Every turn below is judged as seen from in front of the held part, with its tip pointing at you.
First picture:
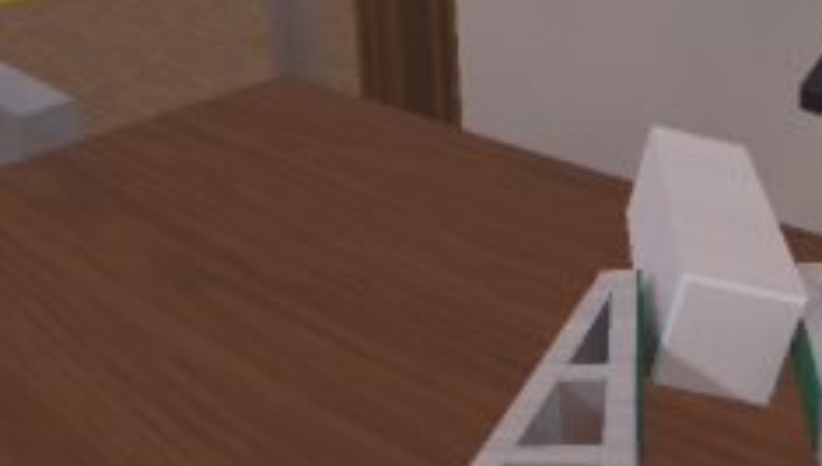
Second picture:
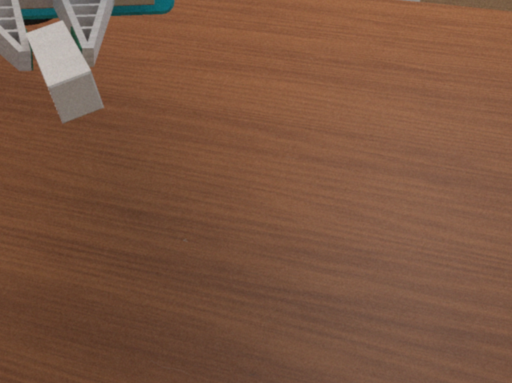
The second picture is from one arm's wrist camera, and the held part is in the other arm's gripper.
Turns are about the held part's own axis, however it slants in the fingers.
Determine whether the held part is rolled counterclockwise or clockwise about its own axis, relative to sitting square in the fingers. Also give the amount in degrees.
Counterclockwise, 18°
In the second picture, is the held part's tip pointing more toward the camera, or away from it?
Toward
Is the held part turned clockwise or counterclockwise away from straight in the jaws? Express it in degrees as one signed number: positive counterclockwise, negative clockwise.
18
